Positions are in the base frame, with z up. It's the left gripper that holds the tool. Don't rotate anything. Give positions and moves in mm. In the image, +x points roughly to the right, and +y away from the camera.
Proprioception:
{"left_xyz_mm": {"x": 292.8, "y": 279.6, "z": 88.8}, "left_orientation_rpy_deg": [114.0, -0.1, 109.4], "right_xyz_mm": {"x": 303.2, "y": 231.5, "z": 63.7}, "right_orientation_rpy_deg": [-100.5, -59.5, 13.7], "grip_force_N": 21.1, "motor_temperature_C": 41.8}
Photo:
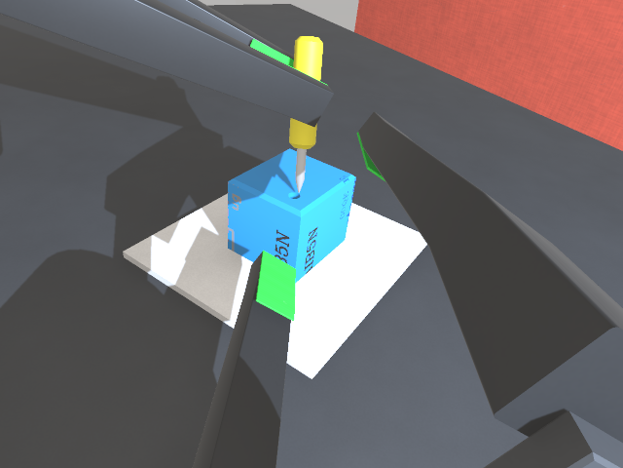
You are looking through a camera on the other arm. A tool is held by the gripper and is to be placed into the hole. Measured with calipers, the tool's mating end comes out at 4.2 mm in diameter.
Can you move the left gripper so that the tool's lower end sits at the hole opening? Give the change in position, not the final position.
{"x": -2.0, "y": -0.2, "z": -1.9}
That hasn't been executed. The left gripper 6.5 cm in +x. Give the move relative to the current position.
{"x": 65.0, "y": 0.0, "z": 0.0}
